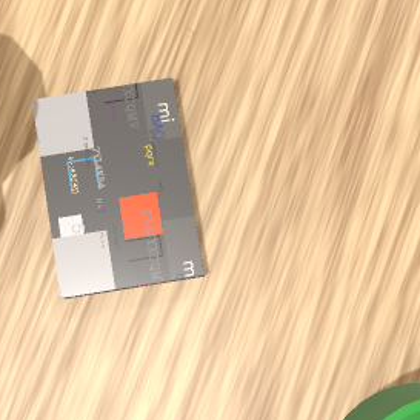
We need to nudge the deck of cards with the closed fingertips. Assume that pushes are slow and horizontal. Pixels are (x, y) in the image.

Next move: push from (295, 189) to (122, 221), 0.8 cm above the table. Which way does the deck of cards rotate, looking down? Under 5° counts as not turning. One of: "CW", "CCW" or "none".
CW
